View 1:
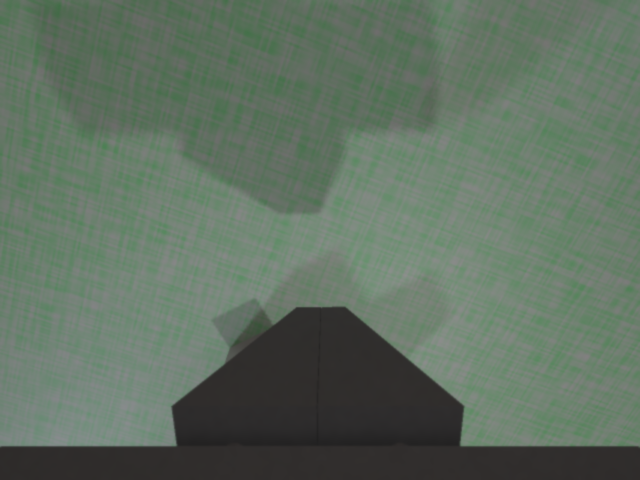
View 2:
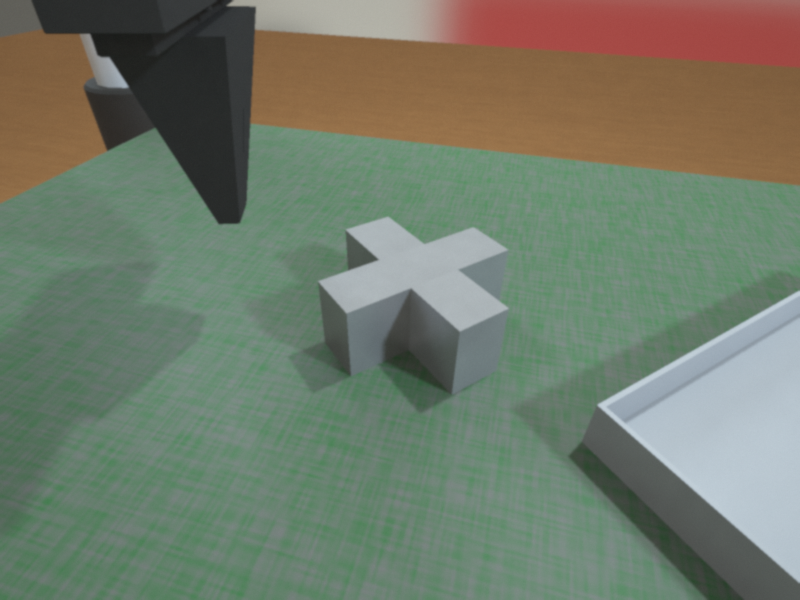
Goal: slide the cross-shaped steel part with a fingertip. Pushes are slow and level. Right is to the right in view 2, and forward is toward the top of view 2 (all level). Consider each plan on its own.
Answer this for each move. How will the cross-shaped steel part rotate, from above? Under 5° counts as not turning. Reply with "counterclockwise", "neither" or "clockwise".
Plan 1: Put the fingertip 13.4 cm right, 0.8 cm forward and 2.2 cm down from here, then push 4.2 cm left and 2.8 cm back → clockwise
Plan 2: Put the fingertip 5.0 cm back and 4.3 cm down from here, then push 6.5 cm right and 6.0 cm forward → clockwise
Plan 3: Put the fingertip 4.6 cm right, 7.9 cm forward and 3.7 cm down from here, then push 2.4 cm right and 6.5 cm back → neither
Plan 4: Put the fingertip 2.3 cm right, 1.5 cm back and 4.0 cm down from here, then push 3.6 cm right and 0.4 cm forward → counterclockwise
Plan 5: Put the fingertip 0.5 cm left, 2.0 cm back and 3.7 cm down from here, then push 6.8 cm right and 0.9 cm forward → counterclockwise
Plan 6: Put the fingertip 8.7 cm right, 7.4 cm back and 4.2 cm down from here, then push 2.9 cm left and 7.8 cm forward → clockwise
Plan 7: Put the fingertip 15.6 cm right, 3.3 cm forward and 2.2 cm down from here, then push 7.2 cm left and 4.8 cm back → clockwise
